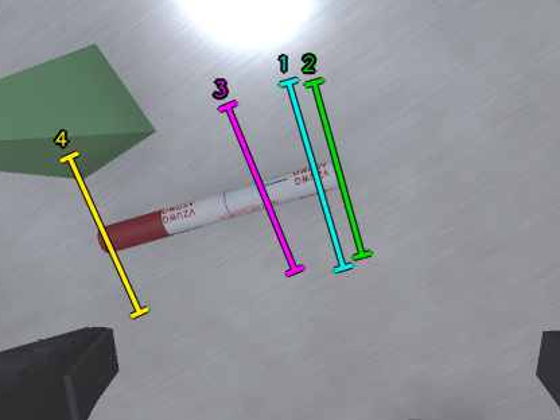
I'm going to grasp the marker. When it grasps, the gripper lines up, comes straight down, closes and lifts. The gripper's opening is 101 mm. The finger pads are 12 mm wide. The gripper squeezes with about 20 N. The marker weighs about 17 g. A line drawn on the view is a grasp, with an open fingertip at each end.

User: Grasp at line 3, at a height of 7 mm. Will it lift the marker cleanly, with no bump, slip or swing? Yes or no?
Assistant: Yes
